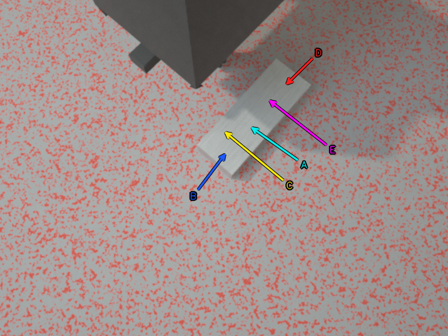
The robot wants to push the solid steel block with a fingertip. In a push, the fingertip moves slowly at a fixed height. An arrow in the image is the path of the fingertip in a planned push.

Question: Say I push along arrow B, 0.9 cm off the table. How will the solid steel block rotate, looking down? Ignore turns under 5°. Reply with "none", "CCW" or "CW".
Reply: none
